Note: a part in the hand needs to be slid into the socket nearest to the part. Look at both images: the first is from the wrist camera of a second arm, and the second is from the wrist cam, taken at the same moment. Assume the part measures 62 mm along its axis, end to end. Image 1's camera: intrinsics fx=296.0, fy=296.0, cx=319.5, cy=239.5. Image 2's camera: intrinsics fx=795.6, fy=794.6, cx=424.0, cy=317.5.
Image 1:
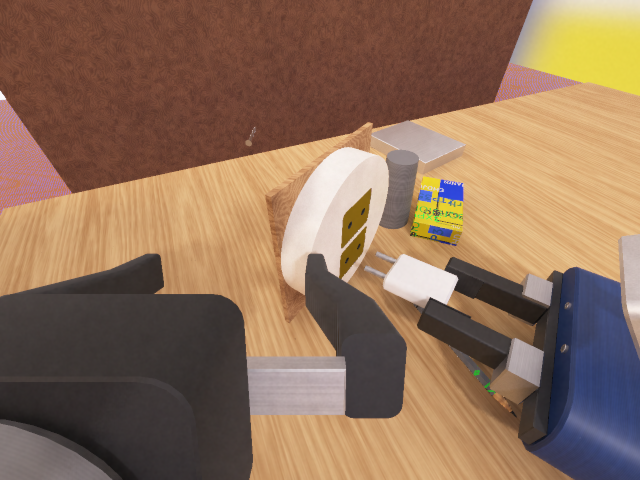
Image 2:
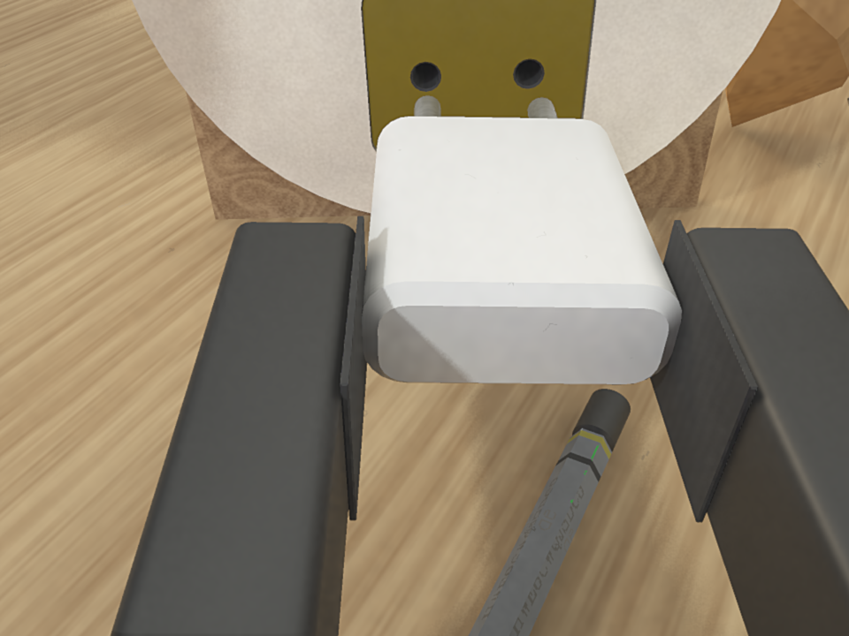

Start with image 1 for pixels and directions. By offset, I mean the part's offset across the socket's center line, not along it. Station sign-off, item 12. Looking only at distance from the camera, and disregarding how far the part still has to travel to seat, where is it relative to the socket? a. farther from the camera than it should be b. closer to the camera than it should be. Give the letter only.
b
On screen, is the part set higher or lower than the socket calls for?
higher
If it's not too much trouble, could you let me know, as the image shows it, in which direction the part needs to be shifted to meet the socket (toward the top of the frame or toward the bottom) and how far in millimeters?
Toward the bottom of the frame, 0.9 mm
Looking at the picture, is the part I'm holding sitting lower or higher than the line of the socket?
higher
